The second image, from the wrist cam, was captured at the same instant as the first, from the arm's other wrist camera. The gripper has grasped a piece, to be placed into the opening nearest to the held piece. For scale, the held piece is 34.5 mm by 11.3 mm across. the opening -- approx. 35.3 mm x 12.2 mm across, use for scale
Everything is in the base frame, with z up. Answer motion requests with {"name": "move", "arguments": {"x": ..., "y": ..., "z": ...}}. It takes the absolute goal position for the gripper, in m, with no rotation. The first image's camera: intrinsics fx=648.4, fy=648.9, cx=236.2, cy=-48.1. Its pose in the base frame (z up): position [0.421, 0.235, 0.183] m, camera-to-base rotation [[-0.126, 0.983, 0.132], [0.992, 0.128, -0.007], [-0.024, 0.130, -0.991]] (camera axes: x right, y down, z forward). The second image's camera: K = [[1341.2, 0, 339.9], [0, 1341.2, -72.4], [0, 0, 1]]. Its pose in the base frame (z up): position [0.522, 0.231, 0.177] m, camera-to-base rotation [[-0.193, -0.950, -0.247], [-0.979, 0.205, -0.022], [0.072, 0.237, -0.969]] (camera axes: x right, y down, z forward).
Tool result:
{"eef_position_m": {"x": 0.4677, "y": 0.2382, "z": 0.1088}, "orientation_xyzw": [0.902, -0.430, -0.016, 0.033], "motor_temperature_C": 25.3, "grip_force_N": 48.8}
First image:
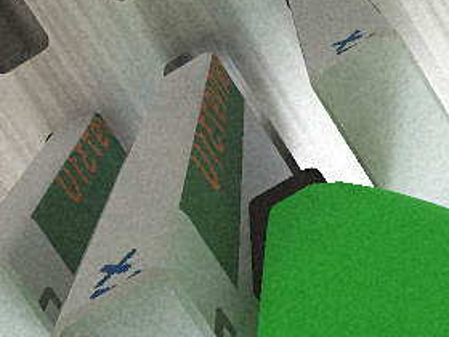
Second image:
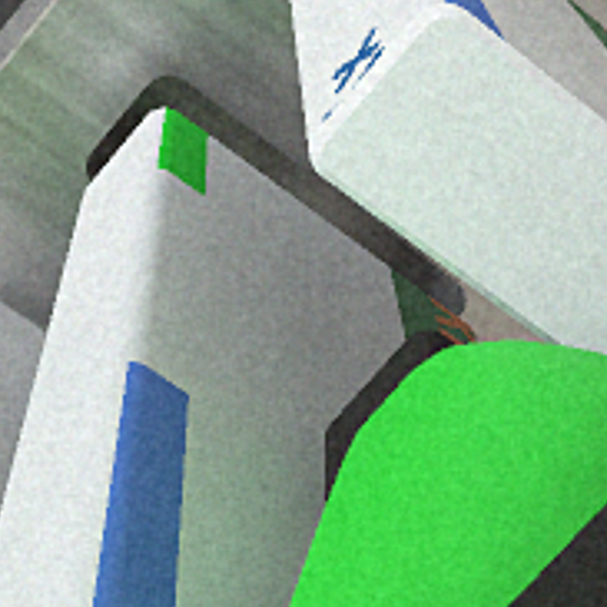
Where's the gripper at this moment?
{"x": 0.4677, "y": 0.2382, "z": 0.1088}

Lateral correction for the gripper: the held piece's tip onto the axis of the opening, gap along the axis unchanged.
{"name": "move", "arguments": {"x": 0.4677, "y": 0.2383, "z": 0.1088}}
